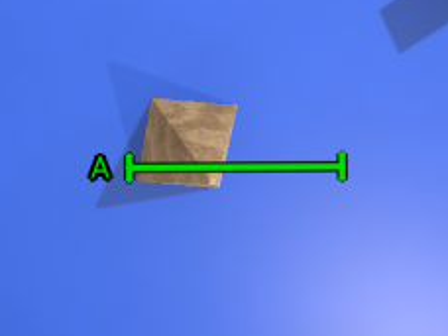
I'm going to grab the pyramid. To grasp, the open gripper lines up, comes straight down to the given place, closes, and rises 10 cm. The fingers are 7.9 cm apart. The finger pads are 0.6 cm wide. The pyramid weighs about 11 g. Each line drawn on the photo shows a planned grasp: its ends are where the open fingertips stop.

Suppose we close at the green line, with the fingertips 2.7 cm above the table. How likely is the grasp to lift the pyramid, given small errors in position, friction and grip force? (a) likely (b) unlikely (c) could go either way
a
